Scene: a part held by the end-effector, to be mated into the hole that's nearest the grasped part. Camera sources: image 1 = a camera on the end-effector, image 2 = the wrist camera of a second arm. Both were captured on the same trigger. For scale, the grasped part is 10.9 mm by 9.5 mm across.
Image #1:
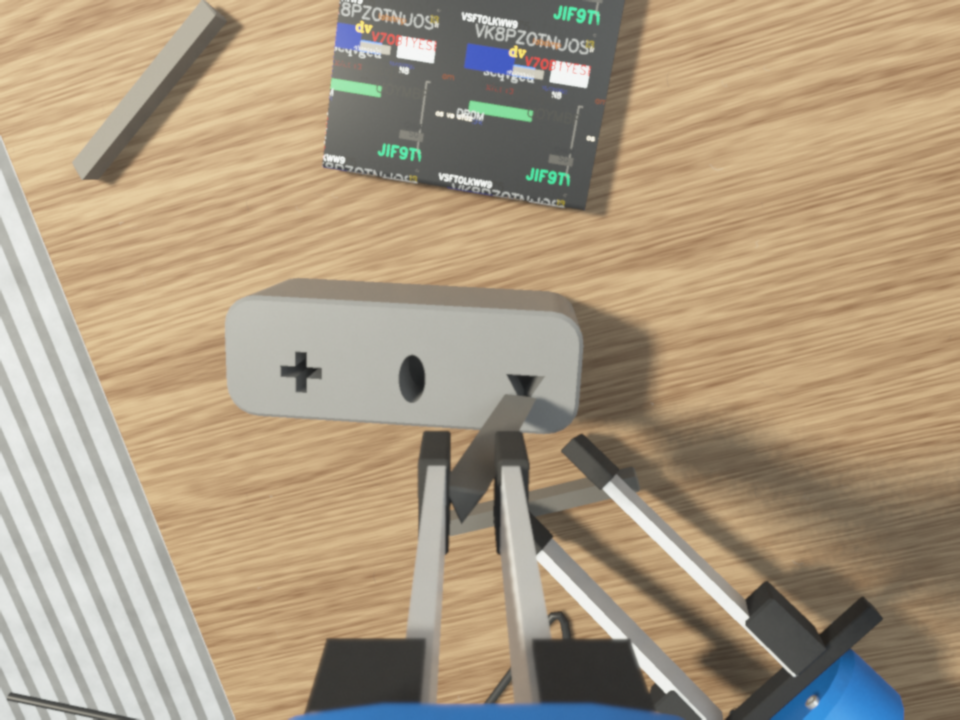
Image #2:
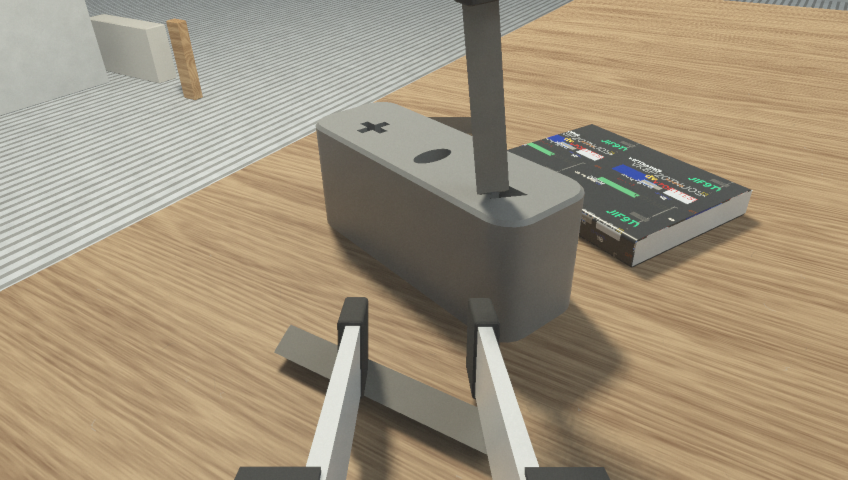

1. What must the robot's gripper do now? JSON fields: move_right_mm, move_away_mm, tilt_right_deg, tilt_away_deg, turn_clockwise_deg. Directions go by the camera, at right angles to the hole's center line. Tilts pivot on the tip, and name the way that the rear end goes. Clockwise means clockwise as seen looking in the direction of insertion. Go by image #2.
{"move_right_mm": 5.0, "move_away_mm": 3.5, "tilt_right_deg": 6, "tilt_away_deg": -6, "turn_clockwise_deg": -2}
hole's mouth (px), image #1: (524, 385)
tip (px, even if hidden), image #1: (520, 404)
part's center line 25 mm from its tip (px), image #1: (507, 426)
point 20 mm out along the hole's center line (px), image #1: (524, 402)
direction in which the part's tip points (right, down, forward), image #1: [0.21, -0.22, 0.95]
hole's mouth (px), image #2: (505, 191)
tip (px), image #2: (491, 190)
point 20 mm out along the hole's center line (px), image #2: (509, 136)
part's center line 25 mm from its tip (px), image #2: (486, 117)
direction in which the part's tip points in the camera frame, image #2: [0.11, 0.90, 0.43]
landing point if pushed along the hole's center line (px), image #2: (490, 195)
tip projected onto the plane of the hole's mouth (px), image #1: (520, 402)
